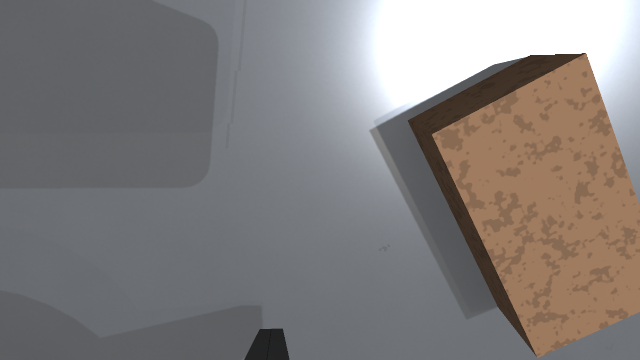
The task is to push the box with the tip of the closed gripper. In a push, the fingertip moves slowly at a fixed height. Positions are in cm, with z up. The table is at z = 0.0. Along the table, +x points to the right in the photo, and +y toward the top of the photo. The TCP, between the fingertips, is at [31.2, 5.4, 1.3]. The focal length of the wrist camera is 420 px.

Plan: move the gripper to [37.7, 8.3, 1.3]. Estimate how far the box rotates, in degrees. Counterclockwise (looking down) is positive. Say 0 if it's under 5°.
16

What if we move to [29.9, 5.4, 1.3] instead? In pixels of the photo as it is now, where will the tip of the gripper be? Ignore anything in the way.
[222, 347]
